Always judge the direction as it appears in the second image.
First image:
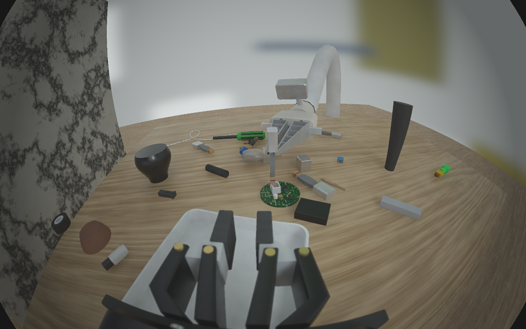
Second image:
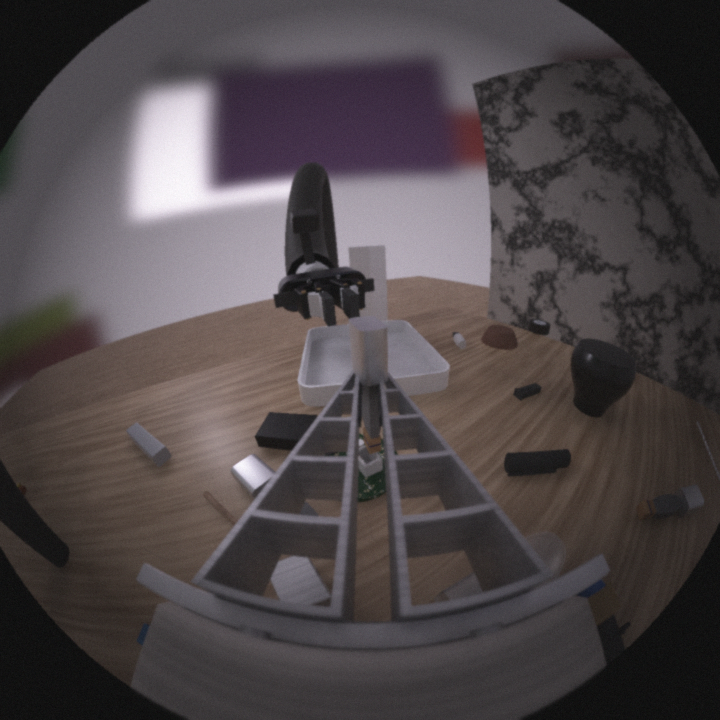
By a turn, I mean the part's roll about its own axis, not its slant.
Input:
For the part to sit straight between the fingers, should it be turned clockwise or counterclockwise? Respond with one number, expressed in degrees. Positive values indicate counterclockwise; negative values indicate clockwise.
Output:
-18
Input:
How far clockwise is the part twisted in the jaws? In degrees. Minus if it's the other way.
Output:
-18
